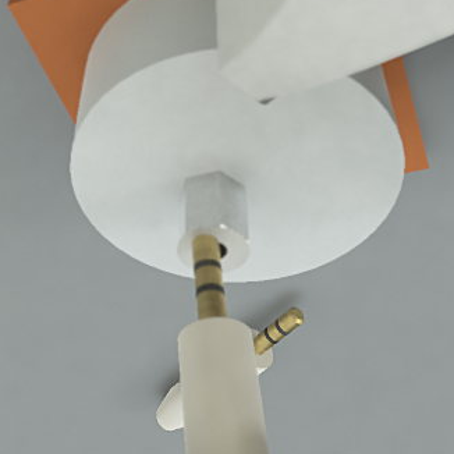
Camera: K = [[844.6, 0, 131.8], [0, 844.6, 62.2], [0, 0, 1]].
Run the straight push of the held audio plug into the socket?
No. Tilt the held audio plug's tail end 5 degrees left and 3 degrees to the near side, pivoting on its tip. Move the held audio plug 1 mm right and 3 mm to the far side. Then slide it straight in.
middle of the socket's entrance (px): [213, 250]
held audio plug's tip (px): [204, 239]
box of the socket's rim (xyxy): [198, 241, 227, 260]
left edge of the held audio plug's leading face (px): [194, 240]
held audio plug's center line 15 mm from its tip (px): [215, 345]
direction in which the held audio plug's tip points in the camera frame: [-0.02, -0.66, 0.75]
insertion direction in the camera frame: [0.06, -0.62, 0.78]
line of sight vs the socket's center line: 51 degrees
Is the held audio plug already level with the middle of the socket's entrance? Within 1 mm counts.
yes
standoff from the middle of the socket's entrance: 0 mm
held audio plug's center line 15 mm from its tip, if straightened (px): [205, 341]
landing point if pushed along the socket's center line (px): [204, 238]
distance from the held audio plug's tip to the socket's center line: 3 mm
